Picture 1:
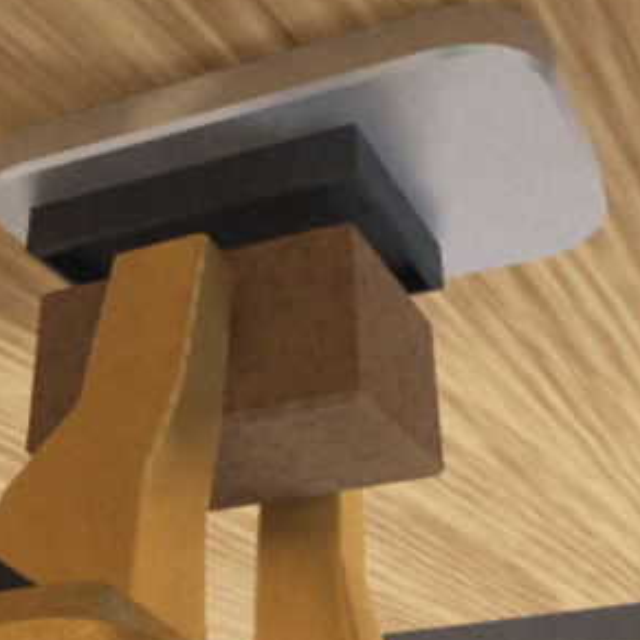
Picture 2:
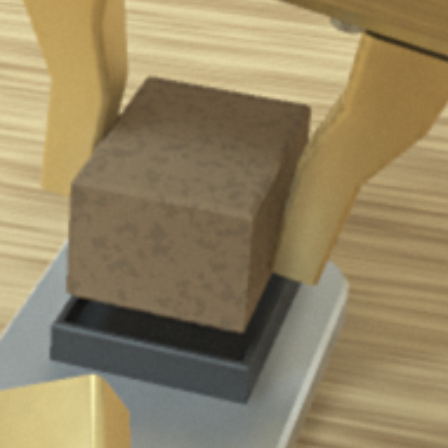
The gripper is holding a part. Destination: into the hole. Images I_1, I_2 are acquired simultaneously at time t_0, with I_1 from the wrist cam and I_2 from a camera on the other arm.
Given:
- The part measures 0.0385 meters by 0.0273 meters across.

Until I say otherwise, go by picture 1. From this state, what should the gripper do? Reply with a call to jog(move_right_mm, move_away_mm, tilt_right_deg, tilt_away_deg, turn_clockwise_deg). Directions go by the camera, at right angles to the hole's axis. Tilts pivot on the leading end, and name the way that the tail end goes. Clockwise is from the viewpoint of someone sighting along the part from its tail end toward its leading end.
jog(0.0, 0.0, 0, 0, 0)
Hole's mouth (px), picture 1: (242, 273)
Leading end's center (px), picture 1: (243, 304)
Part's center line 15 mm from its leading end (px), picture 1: (242, 423)
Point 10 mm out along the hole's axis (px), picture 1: (242, 349)
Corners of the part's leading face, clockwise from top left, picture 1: (52, 291), (346, 221), (422, 317), (161, 370)
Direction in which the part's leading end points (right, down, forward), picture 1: [-0.03, -0.87, 0.50]
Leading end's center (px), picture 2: (188, 254)
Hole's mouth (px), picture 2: (186, 277)
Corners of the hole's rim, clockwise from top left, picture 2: (137, 204), (301, 236), (242, 361), (61, 321)
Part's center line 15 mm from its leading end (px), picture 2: (194, 169)
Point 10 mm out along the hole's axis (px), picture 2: (190, 221)
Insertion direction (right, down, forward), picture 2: [-0.02, 0.92, 0.38]
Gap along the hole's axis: 4.2 mm
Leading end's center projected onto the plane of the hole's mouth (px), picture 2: (186, 277)
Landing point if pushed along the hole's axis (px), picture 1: (243, 273)

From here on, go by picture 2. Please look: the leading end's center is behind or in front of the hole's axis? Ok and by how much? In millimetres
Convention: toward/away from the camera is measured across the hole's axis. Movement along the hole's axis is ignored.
In front, 0.1 mm
